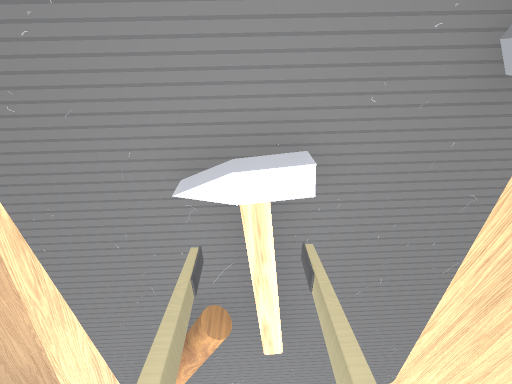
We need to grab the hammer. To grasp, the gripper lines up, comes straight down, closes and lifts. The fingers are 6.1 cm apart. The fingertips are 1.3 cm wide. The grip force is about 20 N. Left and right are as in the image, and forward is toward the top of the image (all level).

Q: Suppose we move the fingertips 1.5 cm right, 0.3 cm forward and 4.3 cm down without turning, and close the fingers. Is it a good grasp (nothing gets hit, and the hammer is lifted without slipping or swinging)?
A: Yes

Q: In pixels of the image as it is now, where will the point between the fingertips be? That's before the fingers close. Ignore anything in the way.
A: (271, 209)

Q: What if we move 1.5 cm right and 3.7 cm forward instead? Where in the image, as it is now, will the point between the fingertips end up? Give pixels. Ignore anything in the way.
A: (280, 199)
